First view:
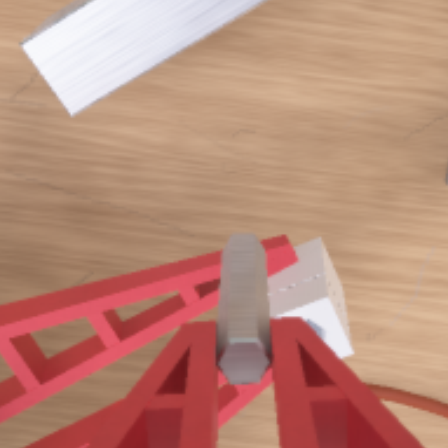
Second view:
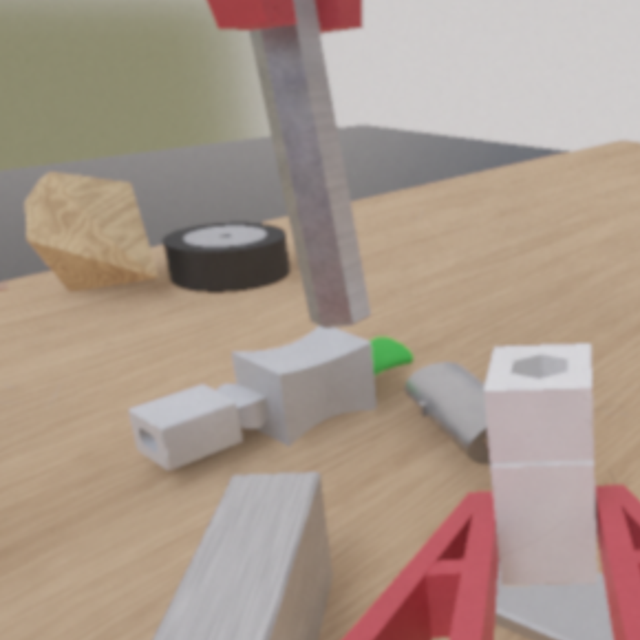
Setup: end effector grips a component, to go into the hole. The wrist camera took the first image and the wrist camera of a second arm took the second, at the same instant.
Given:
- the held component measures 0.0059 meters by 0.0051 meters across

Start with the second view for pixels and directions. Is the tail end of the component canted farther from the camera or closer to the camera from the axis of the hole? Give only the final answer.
farther
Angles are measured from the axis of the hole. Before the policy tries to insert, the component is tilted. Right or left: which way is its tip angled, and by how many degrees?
Right, 2.0 degrees
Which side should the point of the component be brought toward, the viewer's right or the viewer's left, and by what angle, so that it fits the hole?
The viewer's left, 2.0°
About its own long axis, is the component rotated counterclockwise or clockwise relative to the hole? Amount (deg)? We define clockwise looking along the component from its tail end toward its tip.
clockwise, 21.4 degrees
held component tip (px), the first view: (243, 250)
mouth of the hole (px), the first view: (306, 338)
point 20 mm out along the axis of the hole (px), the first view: (311, 414)
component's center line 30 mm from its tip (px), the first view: (243, 345)
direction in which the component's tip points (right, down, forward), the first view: [-0.03, -0.30, 0.95]
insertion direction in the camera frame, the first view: [0.01, -0.36, 0.93]
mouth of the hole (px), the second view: (540, 366)
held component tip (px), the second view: (341, 321)
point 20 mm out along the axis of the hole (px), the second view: (529, 167)
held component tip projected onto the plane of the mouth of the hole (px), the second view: (350, 377)
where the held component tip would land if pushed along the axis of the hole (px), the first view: (245, 233)
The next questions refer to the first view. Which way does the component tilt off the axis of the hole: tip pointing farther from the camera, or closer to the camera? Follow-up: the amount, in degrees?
farther, 3.8 degrees
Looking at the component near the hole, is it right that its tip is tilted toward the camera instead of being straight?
No
